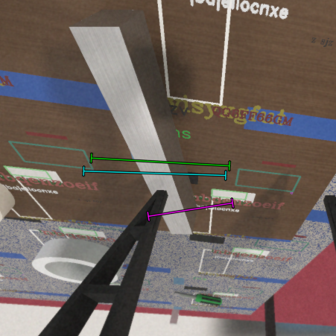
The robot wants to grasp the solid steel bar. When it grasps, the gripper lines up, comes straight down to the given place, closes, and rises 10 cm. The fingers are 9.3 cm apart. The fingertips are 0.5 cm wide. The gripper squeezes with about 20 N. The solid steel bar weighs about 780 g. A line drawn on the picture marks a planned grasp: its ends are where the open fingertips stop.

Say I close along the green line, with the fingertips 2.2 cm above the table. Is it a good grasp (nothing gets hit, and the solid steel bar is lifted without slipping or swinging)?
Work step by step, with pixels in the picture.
Open fingertips: (91, 158) and (229, 165)
Way in: clear.
The fingers overlap it by 0.6 cm from their tips.
Width at the pads: 2.0 cm
Once gripped, the pads press on it head-on.
Weight: about 780 g
Center of mass: (161, 157), 0.4 cm horizontally from the middle of where it's gripped
The pads can hold that.
Answer: Yes
